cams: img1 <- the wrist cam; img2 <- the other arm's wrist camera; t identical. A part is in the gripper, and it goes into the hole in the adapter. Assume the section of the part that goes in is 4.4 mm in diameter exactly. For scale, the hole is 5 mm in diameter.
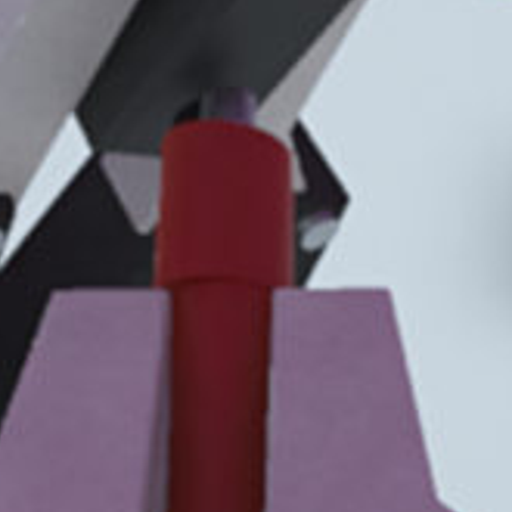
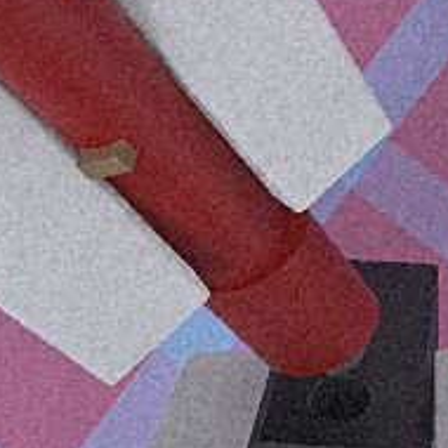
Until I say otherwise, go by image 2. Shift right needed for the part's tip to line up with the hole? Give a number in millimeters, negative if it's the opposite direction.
-0.4
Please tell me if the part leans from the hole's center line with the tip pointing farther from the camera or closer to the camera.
farther
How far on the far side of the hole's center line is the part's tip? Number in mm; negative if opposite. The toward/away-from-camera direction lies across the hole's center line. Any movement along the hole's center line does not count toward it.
3.7
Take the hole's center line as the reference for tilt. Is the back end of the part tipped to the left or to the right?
left
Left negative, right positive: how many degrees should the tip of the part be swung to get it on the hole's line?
-21.3°
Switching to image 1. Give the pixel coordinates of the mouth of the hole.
(200,117)
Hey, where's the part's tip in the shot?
(229,100)
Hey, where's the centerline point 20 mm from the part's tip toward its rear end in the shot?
(223,329)
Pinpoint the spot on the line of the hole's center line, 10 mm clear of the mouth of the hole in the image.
(250,211)
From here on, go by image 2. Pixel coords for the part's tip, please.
(341,352)
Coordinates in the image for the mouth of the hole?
(340,397)
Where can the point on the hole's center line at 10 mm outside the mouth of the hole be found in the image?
(331,307)
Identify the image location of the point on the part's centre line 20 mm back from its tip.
(223,222)
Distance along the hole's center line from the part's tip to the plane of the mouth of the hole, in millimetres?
1.5 mm
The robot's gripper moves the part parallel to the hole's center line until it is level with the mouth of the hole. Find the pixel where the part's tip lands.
(342,365)
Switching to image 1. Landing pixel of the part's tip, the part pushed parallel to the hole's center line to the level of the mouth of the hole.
(221,86)
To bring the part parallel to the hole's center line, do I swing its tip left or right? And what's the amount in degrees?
25.1 deg left
